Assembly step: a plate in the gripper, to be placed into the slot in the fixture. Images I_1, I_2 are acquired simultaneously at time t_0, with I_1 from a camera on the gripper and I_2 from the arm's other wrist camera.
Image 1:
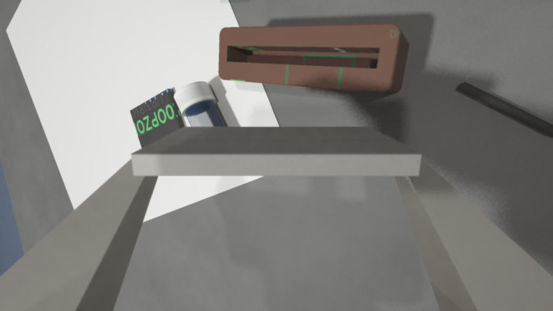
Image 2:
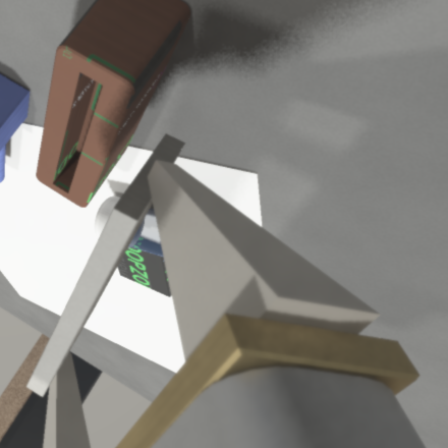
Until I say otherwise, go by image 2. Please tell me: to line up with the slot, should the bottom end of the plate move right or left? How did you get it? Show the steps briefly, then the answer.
Leading end at [124, 234], slot at [73, 144]
Gap along the axis ≈ 19.9 mm
Pushed straight in, it lands at [158, 182]
Its miss has a component of 92.2 px right
Scale that way ≈ 3.24 px/mm
Offset = 92.2 / 3.24 = 28.5 mm
Answer: Left
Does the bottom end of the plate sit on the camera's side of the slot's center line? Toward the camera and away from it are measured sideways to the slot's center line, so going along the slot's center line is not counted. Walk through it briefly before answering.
Image 2: leading end at [124, 234], slot at [73, 144]
Image 1: leading end at [276, 133], slot at [292, 55]
Let g be the gap along the axis, d the offset away from image 2's camera, and s the offset to the right in image 2
s ≈ 28.5 mm
In image 2 it looks 11.8 mm out along the axis: 0.88 g + 0.48 d - 0.04 s = 11.8
In image 1 it looks -1.6 mm out along the axis: 0.46 g + 0.88 d - 0.09 s = -1.6
Solving: g = 19.7 mm, d = -9.2 mm
Answer: Yes
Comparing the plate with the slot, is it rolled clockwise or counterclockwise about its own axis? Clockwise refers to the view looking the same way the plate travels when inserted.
Counterclockwise
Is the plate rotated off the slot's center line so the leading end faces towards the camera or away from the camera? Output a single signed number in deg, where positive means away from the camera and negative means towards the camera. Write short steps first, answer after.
If it were straight, the plate would be seen about 66° from end-on
It's seen about 36° from end-on
Its tail end leans 66 - 36 = 30° towards the camera, so its leading end points away from the camera
Answer: 30
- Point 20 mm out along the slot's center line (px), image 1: [266, 48]
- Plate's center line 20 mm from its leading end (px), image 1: [276, 146]
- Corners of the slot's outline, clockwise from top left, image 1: [227, 45], [380, 47], [376, 68], [226, 61]
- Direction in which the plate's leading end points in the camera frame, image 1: [0.00, -0.26, 0.97]
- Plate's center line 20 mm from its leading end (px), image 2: [100, 272]
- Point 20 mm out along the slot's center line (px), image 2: [38, 190]
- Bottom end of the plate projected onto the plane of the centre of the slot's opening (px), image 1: [299, 128]
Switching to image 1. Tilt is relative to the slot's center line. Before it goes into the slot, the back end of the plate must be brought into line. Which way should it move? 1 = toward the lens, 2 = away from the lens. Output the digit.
2
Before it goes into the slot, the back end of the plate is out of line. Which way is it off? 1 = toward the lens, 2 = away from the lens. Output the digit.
1
